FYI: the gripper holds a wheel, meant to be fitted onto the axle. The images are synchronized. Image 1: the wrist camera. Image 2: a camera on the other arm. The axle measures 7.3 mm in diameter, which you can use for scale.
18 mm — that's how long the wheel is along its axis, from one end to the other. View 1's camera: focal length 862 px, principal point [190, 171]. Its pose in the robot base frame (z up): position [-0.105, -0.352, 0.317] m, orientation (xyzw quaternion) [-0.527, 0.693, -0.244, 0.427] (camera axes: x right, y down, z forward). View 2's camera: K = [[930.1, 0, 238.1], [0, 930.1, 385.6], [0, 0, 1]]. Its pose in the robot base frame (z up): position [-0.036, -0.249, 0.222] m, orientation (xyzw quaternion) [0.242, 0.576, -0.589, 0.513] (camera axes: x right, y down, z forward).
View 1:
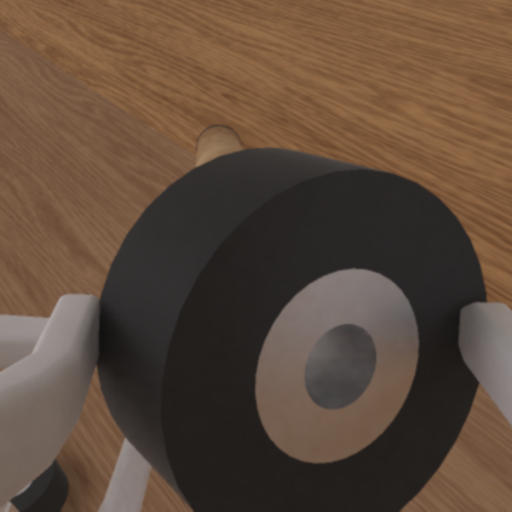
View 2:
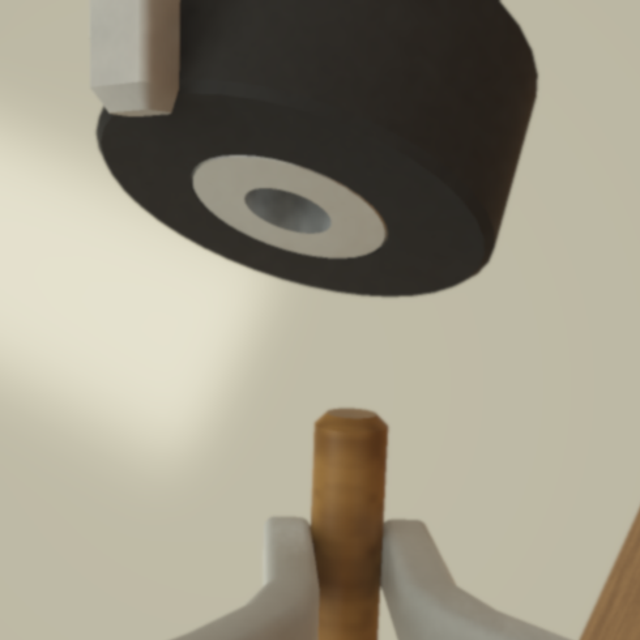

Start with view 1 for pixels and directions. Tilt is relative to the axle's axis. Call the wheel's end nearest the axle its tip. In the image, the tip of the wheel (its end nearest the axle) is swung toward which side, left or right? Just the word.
left

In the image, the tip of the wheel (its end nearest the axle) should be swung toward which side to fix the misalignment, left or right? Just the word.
right

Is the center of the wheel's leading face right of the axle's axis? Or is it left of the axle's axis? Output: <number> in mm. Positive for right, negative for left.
+2.3

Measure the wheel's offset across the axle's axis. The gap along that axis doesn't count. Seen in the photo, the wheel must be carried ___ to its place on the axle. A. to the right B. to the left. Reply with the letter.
B

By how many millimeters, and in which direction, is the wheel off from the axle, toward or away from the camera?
9.1 mm toward the camera

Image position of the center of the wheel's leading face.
[252, 315]

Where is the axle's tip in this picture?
[236, 329]

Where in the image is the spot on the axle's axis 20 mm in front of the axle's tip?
[242, 388]

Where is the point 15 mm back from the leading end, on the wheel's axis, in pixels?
[325, 357]

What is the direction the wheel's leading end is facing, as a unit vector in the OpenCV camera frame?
[-0.46, -0.15, 0.88]

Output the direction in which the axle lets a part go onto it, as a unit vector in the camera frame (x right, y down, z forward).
[0.02, -0.18, 0.98]

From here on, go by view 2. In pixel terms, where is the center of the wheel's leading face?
[287, 211]

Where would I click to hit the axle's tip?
[351, 413]

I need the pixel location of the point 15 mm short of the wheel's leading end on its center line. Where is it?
[329, 85]

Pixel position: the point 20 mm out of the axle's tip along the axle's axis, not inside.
[360, 206]

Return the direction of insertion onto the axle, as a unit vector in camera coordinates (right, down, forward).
[-0.02, 0.98, 0.17]

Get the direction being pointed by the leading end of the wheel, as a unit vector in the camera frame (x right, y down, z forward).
[-0.31, 0.93, -0.22]

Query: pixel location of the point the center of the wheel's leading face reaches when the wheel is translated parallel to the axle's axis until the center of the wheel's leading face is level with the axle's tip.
[282, 399]

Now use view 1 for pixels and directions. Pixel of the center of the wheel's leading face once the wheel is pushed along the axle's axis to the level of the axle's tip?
[244, 268]
